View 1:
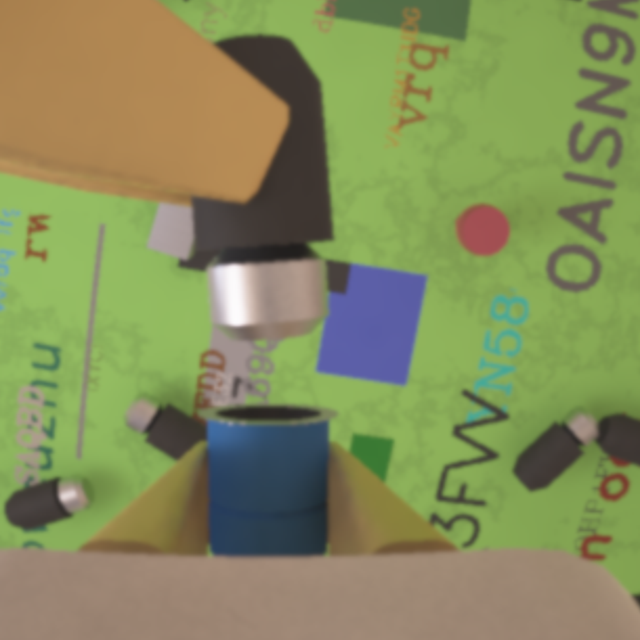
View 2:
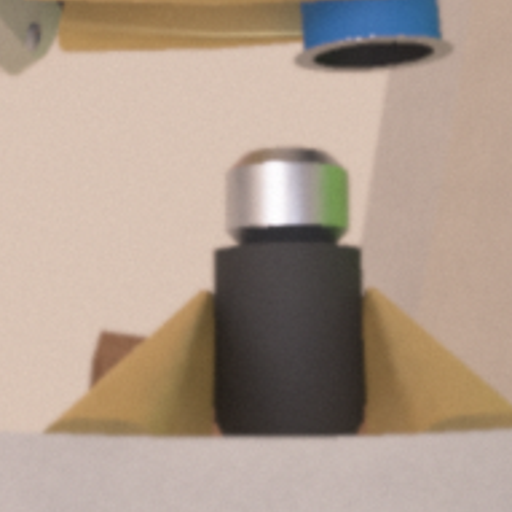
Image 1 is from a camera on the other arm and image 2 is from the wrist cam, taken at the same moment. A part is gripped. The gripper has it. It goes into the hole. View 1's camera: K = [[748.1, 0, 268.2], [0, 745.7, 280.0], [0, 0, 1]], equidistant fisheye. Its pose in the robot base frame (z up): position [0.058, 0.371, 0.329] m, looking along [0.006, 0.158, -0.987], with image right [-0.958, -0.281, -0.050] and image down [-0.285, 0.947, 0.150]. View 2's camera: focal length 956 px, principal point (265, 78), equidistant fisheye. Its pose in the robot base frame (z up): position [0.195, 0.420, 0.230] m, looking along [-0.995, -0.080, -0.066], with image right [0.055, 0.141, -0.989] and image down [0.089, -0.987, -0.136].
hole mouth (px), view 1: (268, 413)
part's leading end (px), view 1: (271, 335)
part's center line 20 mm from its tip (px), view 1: (261, 207)
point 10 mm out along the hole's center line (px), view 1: (268, 356)
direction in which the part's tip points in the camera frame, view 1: [0.07, 1.00, 0.03]
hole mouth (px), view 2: (373, 55)
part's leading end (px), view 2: (286, 155)
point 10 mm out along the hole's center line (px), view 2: (378, 120)
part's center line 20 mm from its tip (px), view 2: (288, 291)
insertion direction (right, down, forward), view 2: [-0.06, -0.98, 0.20]
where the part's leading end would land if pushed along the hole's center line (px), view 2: (281, 60)
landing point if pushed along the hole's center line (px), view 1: (271, 426)
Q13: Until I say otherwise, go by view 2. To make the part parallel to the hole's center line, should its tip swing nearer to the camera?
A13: yes
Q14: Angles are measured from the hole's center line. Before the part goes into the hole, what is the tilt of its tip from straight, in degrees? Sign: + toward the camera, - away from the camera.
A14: -5°
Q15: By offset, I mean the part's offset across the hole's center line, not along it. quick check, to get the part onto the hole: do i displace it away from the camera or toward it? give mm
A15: away from the camera, 1.3 mm
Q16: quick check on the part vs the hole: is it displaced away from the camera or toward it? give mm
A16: toward the camera, 1.3 mm
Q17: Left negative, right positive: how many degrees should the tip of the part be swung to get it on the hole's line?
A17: -2°
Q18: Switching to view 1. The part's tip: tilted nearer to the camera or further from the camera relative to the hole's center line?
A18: further
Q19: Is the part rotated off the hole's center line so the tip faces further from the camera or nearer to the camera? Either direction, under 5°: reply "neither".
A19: neither
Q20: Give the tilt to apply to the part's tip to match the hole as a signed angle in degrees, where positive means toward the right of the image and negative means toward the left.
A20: -4°
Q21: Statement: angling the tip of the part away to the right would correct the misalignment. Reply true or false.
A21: false
